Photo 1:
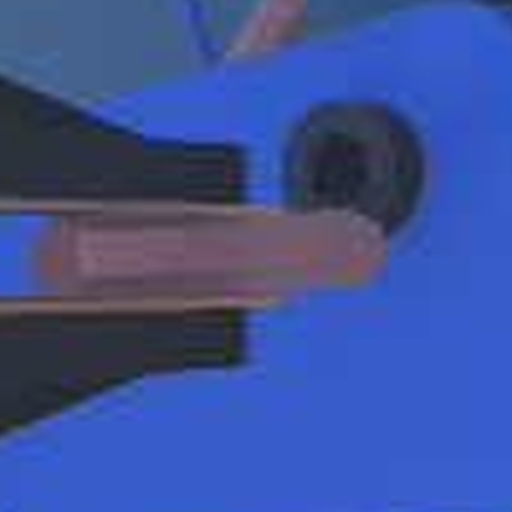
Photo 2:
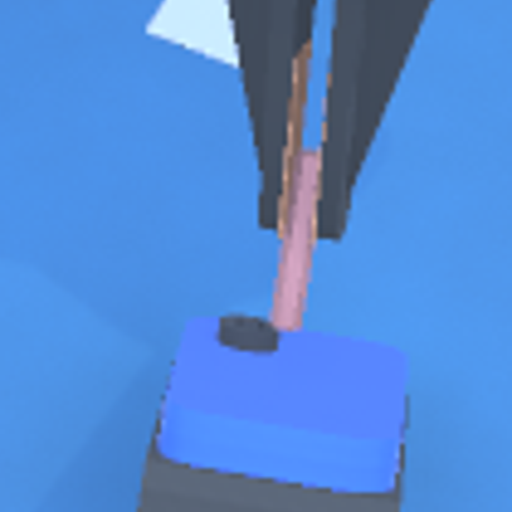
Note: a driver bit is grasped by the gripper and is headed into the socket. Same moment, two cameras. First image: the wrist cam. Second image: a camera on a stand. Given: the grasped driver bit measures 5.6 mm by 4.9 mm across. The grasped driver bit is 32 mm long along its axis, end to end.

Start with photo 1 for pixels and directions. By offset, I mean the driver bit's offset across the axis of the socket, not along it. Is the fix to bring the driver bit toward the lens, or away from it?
Away from the lens, 2.0 mm.
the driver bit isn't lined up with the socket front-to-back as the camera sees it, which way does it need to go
back, away from the camera
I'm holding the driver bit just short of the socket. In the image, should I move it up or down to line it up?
up
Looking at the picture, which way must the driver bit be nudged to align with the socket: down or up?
Up
